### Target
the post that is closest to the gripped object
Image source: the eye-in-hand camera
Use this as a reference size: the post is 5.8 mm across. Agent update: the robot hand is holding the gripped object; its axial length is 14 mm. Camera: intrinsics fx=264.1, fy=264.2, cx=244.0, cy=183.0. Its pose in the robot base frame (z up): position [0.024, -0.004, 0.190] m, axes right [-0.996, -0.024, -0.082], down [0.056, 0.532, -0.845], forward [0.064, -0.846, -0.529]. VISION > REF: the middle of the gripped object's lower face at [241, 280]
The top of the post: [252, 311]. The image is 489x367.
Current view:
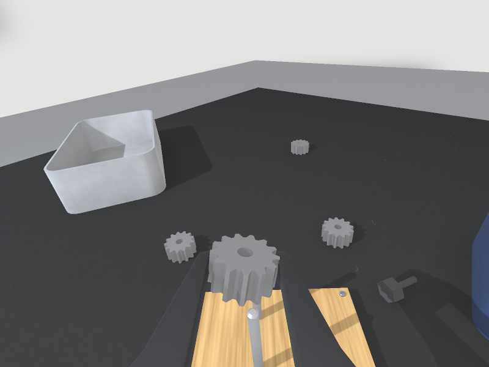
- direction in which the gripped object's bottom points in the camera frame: [-0.12, 0.94, 0.33]
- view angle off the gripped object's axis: 51°
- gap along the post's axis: 26.9 mm
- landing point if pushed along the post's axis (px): [246, 316]
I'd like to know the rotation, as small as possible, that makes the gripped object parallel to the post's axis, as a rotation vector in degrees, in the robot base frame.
[-13, 11, 0]
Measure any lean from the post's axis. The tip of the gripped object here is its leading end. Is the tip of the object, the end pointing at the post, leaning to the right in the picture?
No
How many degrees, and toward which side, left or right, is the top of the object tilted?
13 degrees, right
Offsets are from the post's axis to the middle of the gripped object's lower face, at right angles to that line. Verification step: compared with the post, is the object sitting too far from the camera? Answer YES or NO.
NO
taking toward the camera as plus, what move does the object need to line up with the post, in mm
-2.0 mm
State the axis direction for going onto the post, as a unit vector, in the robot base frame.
[0.00, 0.00, -1.00]
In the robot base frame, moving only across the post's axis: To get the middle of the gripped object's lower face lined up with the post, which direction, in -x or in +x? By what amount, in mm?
-x, 3.1 mm
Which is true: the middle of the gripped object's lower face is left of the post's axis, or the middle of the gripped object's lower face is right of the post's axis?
left
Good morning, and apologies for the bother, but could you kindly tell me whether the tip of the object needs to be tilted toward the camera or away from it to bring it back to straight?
Away
